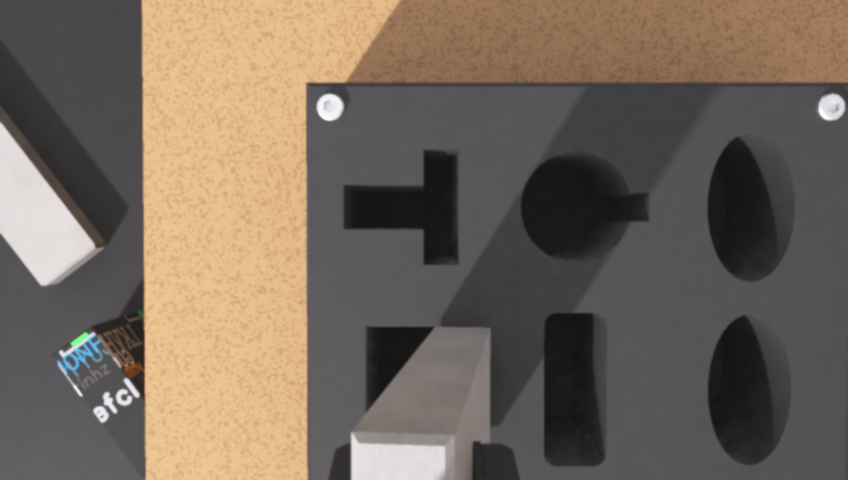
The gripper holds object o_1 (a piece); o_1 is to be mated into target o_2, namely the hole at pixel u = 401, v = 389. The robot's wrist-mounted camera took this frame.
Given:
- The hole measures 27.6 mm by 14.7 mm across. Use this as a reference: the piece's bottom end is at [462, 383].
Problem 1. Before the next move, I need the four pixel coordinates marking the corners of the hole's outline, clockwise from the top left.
[367, 326], [434, 326], [434, 452], [367, 452]

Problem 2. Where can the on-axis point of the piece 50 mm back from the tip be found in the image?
[438, 448]

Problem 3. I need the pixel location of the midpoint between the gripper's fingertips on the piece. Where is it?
[424, 457]

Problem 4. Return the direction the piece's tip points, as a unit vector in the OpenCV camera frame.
[0.12, -0.04, 0.99]

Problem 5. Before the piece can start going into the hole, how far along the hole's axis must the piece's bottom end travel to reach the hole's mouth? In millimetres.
Unclear from nearly end-on: about 0 to 4 mm. A side view would settle it.

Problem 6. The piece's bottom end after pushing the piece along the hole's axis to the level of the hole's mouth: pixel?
[462, 382]

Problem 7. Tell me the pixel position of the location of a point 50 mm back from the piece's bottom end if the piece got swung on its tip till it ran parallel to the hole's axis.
[477, 444]

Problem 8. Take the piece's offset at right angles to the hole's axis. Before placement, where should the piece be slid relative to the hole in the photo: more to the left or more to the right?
It should be slid more to the left.

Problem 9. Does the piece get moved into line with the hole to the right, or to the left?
left

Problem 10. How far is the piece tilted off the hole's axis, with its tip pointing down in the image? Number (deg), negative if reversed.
-1

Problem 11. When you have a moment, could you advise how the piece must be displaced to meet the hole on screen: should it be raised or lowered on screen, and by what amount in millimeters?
Lowered, 1.5 mm

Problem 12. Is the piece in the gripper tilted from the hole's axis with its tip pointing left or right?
right

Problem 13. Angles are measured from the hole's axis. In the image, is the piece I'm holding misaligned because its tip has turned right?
Yes
